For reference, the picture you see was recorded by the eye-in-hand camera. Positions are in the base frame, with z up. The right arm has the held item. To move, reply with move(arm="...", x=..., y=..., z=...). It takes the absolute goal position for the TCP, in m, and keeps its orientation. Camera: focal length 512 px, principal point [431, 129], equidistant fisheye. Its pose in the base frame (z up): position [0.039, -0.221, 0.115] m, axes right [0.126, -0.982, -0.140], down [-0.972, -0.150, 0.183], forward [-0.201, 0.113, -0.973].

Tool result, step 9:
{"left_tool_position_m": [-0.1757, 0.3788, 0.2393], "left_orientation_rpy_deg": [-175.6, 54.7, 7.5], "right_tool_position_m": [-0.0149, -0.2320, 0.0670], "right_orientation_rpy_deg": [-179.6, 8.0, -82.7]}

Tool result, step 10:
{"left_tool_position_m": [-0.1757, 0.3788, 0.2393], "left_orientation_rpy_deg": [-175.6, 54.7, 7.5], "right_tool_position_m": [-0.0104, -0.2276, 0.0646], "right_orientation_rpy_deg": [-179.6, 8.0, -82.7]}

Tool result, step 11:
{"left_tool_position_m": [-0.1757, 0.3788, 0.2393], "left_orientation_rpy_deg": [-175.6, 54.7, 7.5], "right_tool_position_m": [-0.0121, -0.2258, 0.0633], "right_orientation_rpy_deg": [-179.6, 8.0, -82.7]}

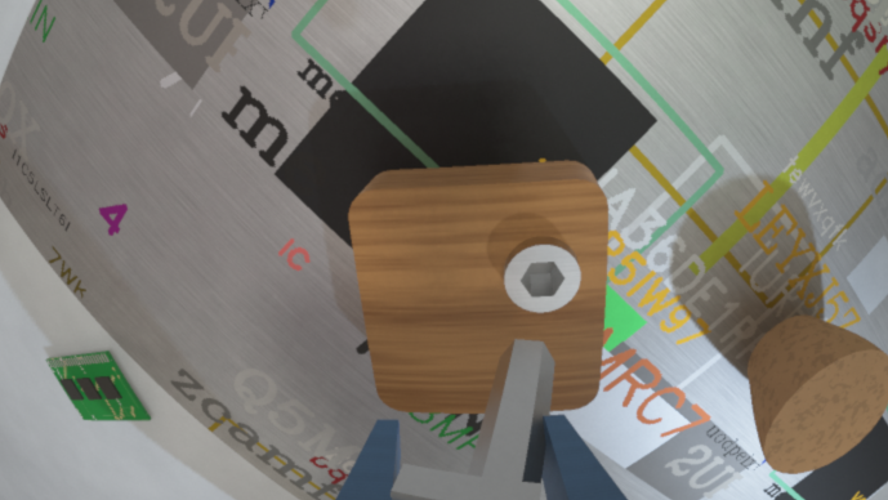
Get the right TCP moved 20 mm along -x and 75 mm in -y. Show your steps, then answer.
Now at [-0.0121, -0.2258, 0.0633]
Move by [-0.0200, -0.0750, 0.0000]
x: -0.0121 - 0.0200 = -0.0321
y: -0.2258 - 0.0750 = -0.3008
z: 0.0633 + 0.0000 = 0.0633
=> move(arm="right", x=-0.0321, y=-0.3008, z=0.0633)
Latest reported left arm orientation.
[-175.6, 54.7, 7.5]
